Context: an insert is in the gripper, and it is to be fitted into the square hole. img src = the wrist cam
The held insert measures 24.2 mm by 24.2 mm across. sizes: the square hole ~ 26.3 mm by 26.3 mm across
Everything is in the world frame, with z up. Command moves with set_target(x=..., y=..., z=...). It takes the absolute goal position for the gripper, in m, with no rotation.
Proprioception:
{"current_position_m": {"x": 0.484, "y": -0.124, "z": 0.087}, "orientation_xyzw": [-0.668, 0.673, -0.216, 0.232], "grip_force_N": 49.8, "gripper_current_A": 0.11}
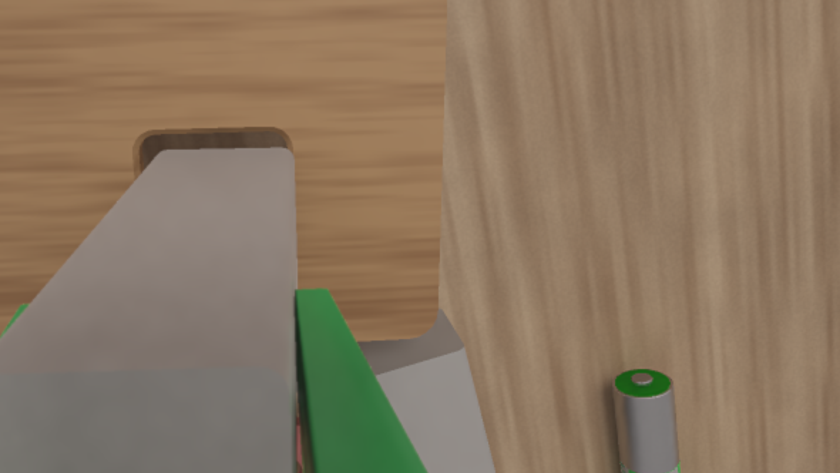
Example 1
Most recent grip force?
49.8 N
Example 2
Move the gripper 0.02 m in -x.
set_target(x=0.464, y=-0.124, z=0.087)
